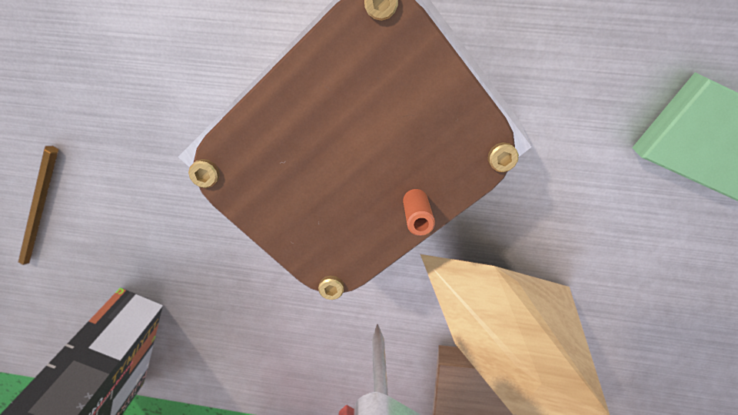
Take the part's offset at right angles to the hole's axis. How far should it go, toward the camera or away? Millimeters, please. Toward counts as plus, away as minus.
+13 mm

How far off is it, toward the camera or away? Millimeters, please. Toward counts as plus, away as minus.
-13 mm

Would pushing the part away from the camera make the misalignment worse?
Yes

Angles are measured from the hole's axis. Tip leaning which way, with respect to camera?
Toward the camera.

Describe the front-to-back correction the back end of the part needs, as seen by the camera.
Leaning toward the camera

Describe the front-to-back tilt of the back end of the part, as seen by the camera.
Leaning away from the camera

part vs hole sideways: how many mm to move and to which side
11 mm, right

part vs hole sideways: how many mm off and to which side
11 mm, left

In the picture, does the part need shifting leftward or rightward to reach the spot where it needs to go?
It needs shifting rightward.
